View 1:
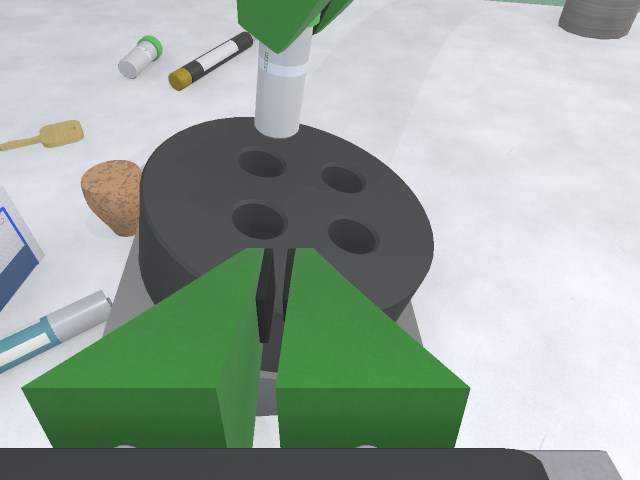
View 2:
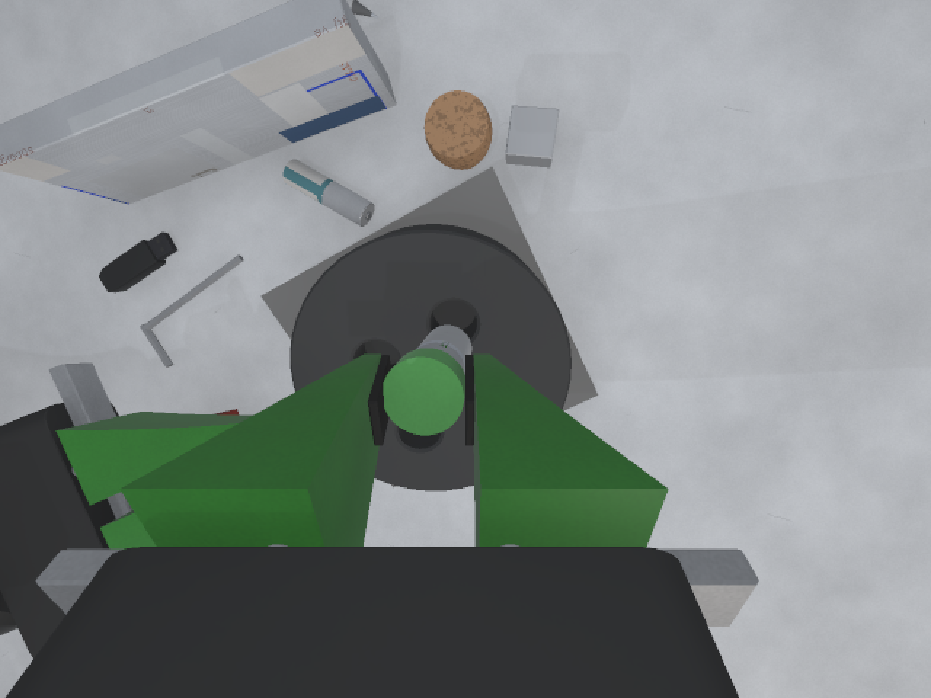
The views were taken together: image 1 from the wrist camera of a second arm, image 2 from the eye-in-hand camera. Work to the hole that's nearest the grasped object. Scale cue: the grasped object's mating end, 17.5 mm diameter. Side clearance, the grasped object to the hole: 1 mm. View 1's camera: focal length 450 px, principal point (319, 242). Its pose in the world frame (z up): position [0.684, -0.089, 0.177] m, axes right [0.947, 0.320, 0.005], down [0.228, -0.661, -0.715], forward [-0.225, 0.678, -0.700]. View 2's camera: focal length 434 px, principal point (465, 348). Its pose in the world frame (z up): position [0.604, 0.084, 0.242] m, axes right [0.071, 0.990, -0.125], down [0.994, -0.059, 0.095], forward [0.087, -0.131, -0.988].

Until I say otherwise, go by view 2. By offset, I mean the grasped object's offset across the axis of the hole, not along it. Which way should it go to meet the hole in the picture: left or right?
Right
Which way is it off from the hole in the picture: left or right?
Left
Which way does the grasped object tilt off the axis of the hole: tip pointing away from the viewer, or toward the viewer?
Away
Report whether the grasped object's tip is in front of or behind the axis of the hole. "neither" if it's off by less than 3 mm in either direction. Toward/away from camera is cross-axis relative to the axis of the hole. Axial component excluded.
Behind
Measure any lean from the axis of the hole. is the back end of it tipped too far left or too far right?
left
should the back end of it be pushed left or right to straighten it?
right
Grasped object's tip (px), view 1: (276, 127)
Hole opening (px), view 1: (261, 161)
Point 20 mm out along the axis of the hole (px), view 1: (270, 120)
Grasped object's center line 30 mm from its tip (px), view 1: (284, 52)
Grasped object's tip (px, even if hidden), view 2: (448, 347)
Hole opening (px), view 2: (453, 324)
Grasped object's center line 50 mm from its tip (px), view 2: (423, 394)
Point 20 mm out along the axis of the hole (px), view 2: (451, 339)
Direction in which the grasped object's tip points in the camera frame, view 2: [0.09, -0.24, 0.97]
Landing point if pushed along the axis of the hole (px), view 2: (450, 332)
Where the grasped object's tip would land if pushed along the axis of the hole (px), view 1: (267, 166)
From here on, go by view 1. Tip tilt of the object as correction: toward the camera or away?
As correction, the tip should be tilted 2.7° toward the camera.
